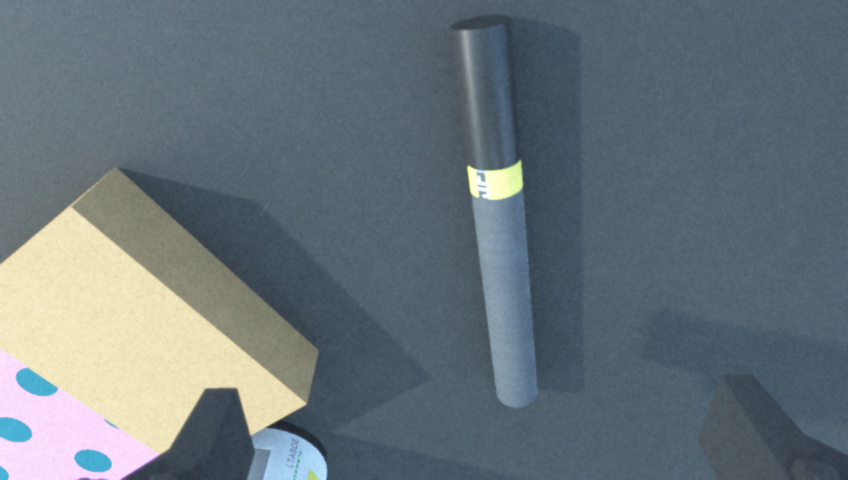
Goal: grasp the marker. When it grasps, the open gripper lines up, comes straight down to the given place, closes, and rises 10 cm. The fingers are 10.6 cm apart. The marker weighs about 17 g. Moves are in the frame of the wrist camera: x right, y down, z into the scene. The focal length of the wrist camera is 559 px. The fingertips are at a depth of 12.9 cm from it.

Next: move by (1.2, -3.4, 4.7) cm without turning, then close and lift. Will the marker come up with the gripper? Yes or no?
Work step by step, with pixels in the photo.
Open fingertips: (332, 264) and (670, 255)
Their height above the table: 1.9 cm
Way in: clear.
Between the pads: nothing. They close 0.3 cm short of it.
Answer: No

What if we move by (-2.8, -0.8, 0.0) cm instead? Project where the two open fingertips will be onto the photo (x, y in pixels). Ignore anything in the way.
(125, 386) and (585, 374)

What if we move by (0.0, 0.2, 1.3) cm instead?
(263, 411) and (681, 401)
